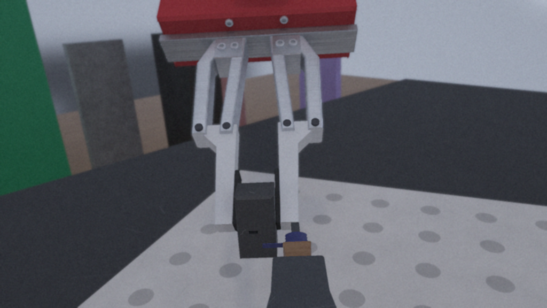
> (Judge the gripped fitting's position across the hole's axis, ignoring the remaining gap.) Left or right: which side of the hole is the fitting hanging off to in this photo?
right
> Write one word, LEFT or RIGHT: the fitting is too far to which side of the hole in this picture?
RIGHT
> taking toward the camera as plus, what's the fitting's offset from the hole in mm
+7 mm
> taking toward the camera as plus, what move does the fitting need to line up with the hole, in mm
-7 mm
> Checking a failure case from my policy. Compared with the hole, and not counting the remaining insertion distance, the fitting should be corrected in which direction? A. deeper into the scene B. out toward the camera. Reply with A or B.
A
